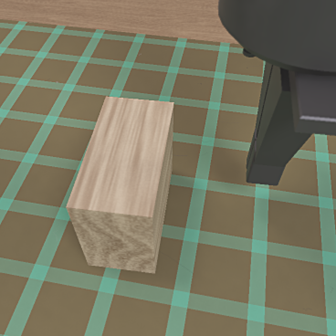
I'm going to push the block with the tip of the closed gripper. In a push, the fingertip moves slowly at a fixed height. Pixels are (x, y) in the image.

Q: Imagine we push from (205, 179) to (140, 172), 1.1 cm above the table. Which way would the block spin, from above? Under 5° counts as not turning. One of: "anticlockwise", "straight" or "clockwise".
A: anticlockwise
